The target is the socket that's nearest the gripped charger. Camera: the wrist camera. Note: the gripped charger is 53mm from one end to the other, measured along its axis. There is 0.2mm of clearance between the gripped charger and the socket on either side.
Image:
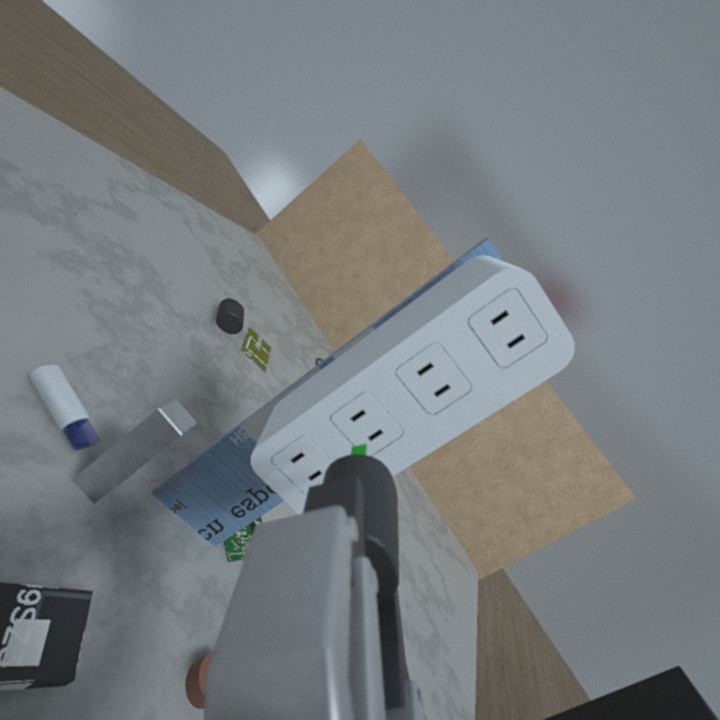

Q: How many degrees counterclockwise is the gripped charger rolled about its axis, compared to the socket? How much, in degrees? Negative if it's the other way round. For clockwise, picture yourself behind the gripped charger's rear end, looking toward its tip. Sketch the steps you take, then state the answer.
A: Across its tip, its midline runs from (356, 459) to (371, 456)
Matched to the socket, that would run from (358, 462) to (369, 454)
So it's rolled about 22° clockwise
Answer: -22
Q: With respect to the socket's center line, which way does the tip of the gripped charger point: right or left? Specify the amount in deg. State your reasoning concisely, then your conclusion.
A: Tip at (363, 458)
10 mm back along its center line: (362, 474)
If it were straight, that would be at (363, 473)
The difference has a component of 1.4 px left
At about 2.56 px/mm, that's 1.4 / 2.56 = 0.5 mm
Its rear end leans asin(0.5 / 10) = 3° that way, so its tip points right
Answer: right, 3 deg
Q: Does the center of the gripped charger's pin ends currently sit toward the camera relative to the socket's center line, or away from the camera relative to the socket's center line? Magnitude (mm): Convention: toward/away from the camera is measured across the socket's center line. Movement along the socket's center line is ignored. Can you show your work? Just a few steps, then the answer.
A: Tip at (363, 458), socket at (366, 425)
Gap along the axis ≈ 18.2 mm
Pushed straight in, it lands at (364, 434)
Its miss has a component of 9.2 px away from the camera
Scale that way ≈ 1.91 px/mm
Offset = 9.2 / 1.91 = 4.8 mm
Answer: away, 4.8 mm
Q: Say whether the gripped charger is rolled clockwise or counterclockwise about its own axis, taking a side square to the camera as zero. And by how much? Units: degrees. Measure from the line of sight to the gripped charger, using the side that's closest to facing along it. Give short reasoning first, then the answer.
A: Across its tip, its midline runs from (356, 459) to (371, 456)
Square to the camera, that would run from (356, 457) to (371, 459)
So it's rolled about 21° counterclockwise
Answer: counterclockwise, 21 deg
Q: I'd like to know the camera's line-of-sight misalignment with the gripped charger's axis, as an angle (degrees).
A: 37 deg
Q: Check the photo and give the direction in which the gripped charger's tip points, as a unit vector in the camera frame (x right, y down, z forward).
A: [0.07, -0.39, 0.92]
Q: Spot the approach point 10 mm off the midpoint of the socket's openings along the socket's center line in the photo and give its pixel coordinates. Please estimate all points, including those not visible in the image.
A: (366, 437)
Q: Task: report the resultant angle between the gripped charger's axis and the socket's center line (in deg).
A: 4 deg
